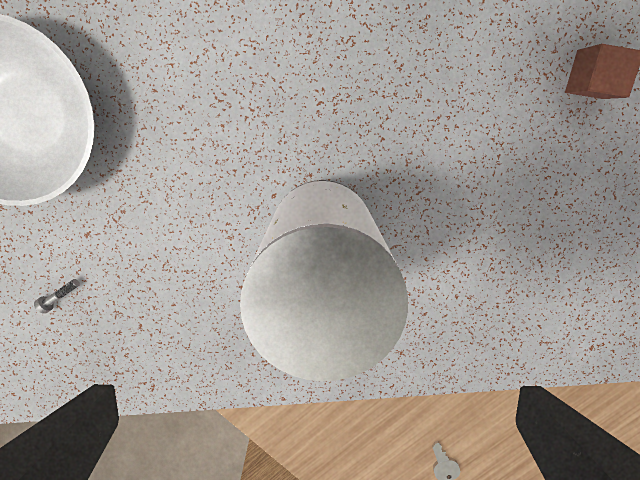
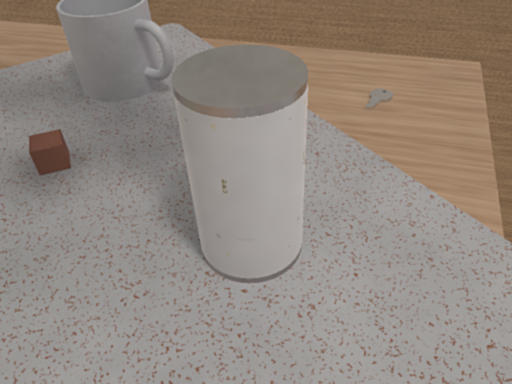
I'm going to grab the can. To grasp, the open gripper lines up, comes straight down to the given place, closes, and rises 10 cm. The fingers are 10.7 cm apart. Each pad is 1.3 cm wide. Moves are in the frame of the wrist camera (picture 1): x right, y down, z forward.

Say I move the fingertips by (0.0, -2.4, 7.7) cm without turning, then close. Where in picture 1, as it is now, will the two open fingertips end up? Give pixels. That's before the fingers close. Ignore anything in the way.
(198, 283) and (437, 284)

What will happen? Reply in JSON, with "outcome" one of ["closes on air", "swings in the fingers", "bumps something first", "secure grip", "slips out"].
{"outcome": "secure grip"}
